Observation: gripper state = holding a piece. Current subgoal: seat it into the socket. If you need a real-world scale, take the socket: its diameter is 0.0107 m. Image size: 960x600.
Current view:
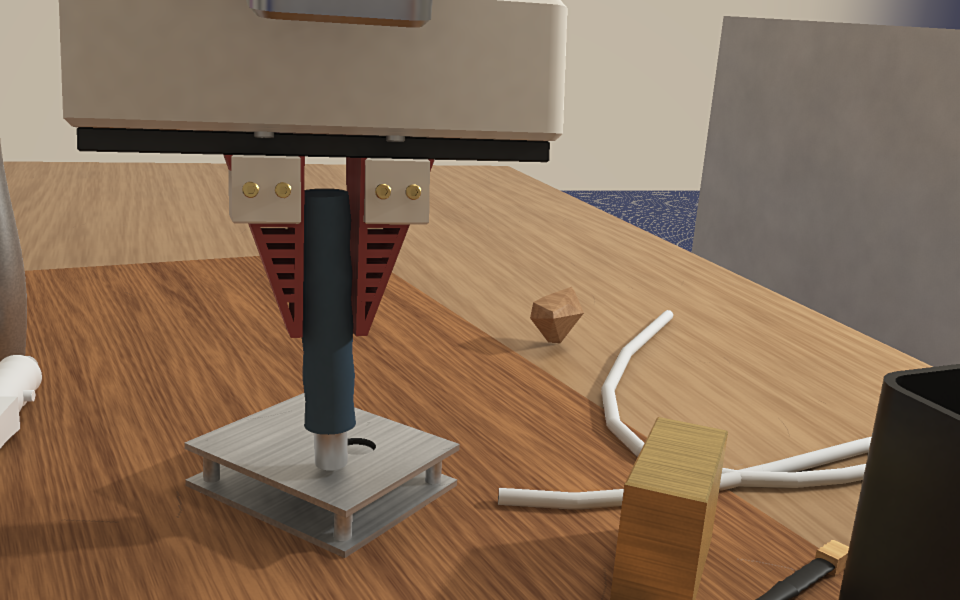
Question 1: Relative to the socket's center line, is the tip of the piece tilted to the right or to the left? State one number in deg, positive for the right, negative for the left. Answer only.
2.9
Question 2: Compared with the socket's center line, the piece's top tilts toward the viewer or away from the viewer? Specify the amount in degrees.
Away, 0.8°
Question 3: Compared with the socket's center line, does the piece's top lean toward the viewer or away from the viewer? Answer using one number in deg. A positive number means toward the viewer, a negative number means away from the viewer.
-0.8
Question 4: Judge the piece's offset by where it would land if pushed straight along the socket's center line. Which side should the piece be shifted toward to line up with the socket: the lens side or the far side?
the far side
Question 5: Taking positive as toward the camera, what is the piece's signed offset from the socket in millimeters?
+16 mm
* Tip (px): [331, 463]
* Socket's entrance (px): [356, 446]
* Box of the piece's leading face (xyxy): [315, 456, 347, 470]
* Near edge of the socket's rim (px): [356, 453]
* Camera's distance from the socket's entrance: 30.1 cm
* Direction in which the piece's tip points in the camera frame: [-0.01, 0.96, 0.29]
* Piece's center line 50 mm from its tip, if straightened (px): [335, 297]
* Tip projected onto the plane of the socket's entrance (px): [331, 469]
